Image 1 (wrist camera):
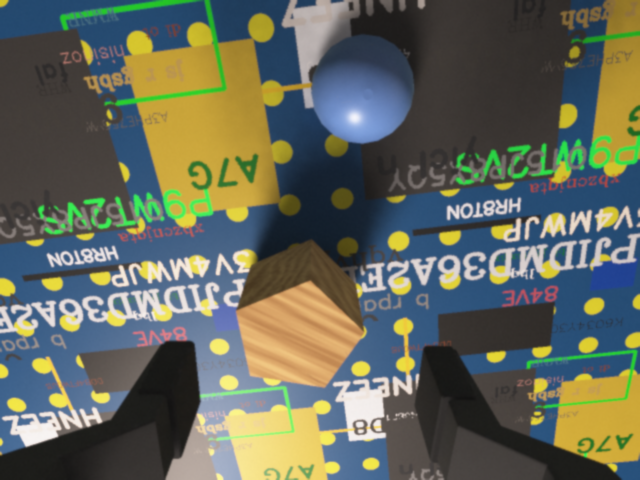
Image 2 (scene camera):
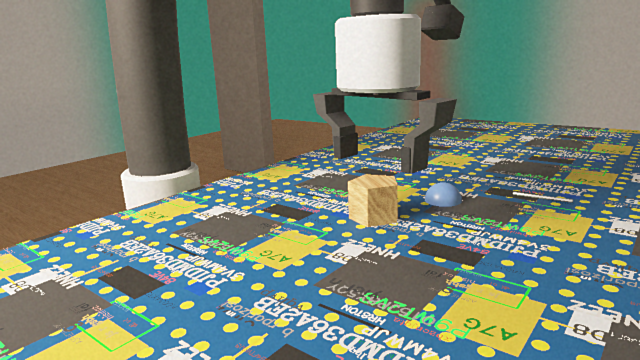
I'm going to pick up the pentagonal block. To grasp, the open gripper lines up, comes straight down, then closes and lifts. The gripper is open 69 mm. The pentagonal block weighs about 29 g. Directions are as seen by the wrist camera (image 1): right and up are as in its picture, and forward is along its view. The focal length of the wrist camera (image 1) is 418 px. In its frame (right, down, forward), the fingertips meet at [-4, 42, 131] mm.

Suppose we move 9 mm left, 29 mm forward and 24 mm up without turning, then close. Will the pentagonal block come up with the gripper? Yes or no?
Yes

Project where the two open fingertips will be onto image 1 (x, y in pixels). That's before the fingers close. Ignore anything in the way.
[196, 286] and [376, 290]

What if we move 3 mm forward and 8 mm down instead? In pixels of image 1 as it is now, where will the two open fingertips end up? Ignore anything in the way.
[201, 394] and [415, 398]

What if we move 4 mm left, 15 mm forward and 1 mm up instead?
[198, 356] and [395, 360]

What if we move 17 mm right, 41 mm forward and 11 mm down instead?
[269, 367] and [437, 370]

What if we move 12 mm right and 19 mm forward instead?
[246, 357] and [438, 360]
